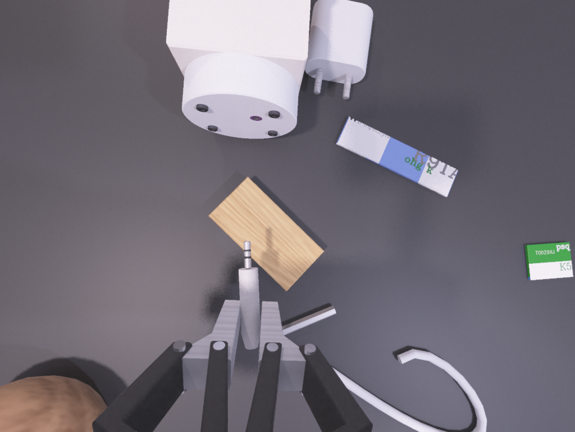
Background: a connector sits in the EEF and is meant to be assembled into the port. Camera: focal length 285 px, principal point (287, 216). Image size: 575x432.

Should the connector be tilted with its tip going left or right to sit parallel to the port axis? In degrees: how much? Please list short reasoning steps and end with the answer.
Tip at (247, 241)
50 mm back along its center line: (251, 341)
If it were straight, that would be at (240, 341)
The difference has a component of 10.8 px right
At about 2.01 px/mm, that's 10.8 / 2.01 = 5.4 mm
Its tail end leans asin(5.4 / 50) = 6° that way, so its tip points left
Answer: 6 deg right
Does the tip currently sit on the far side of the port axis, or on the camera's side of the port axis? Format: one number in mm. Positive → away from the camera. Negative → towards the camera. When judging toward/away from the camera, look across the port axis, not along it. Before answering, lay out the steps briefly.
Tip at (247, 241), port at (256, 118)
Gap along the axis ≈ 63.7 mm
Pushed straight in, it lands at (254, 118)
Its miss has a component of 0.4 px away from the camera
Scale that way ≈ 0.74 px/mm
Offset = 0.4 / 0.74 = 0.5 mm
Answer: 0.5
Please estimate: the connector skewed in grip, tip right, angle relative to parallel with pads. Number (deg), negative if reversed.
-6
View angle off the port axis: 68 deg
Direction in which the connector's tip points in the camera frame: [-0.05, -1.00, 0.05]
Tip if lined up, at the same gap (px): (248, 241)
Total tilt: 6 deg
